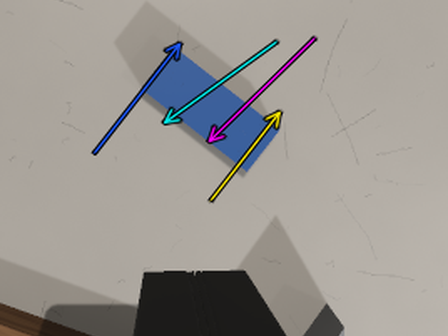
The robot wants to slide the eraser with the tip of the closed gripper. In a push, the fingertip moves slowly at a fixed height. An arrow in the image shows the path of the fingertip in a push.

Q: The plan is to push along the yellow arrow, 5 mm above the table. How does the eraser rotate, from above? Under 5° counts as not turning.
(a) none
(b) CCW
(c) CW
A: b
